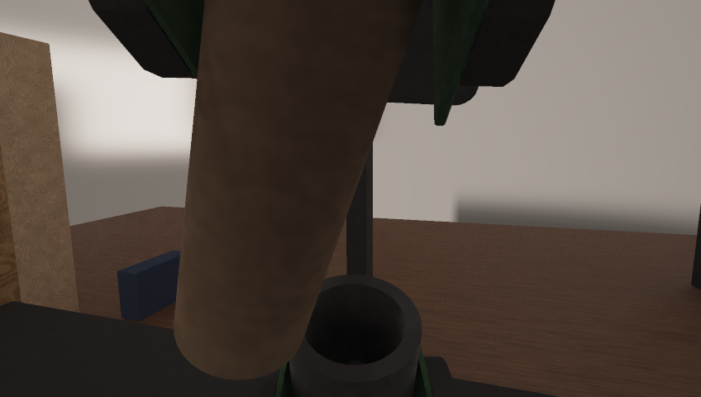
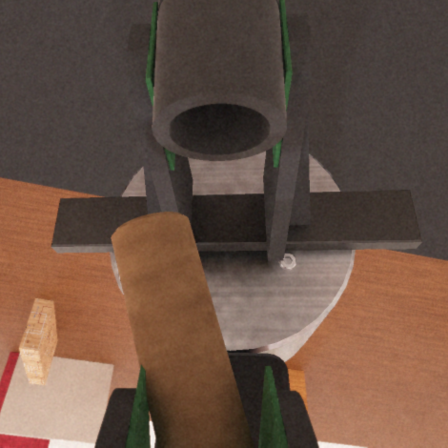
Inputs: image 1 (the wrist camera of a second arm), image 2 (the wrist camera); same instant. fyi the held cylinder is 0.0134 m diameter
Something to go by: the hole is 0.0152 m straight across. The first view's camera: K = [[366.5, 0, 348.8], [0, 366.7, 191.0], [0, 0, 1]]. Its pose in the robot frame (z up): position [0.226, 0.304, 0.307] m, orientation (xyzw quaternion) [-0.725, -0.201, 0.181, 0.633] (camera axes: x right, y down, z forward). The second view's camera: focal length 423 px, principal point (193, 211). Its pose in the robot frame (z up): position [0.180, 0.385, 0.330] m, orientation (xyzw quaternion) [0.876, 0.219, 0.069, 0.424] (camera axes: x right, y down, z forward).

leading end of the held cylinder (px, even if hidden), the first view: (242, 324)
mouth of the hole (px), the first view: (353, 319)
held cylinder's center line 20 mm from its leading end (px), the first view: (279, 161)
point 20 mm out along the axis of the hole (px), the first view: (356, 202)
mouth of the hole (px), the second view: (218, 132)
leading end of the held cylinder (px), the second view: (149, 226)
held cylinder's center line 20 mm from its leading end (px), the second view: (180, 345)
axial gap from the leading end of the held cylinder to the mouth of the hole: 11.2 mm
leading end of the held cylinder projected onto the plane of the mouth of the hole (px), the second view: (152, 166)
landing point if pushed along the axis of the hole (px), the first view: (253, 390)
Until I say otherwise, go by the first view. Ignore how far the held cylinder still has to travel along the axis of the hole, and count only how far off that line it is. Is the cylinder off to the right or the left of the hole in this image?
The left
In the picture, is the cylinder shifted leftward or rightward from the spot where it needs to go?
It's shifted leftward.
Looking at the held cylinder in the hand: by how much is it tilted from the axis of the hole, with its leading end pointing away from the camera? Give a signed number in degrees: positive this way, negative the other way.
+4
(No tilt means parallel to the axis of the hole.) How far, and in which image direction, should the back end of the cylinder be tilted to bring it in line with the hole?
16° to the left
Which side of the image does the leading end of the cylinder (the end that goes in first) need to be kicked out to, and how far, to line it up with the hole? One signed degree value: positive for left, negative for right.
-16°
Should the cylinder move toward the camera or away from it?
away
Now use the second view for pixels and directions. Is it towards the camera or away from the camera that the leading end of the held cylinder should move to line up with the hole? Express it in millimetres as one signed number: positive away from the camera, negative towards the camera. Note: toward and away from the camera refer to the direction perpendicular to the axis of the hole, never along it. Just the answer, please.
-12.6
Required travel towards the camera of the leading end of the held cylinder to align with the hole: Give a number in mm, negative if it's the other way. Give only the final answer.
+12.6
